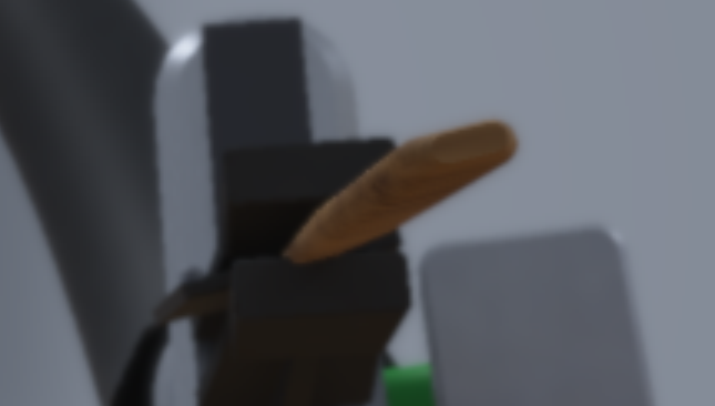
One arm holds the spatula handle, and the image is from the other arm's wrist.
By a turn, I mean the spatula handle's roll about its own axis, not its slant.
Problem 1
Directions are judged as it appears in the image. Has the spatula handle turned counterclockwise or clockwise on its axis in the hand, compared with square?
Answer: Counterclockwise
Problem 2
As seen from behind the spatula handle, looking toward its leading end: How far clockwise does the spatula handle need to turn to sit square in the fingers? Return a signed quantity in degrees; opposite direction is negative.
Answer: -12
